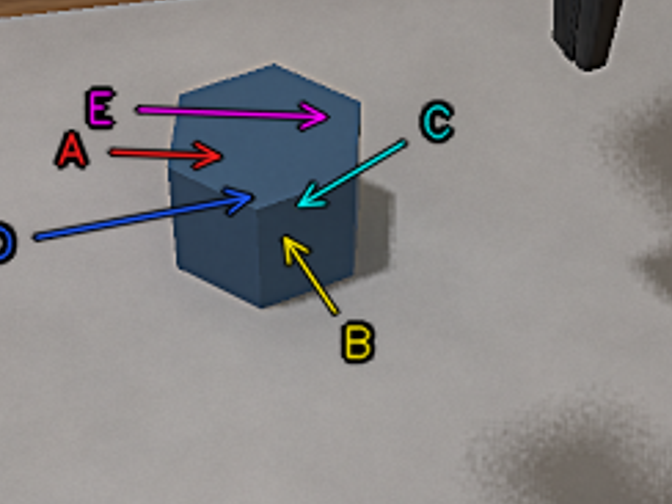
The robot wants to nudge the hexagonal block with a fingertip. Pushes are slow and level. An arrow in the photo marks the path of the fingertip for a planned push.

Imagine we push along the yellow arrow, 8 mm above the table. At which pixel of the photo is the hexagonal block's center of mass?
[267, 185]

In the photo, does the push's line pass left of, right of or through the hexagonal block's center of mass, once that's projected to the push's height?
Through it

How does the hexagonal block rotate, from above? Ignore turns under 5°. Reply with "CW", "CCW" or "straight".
straight
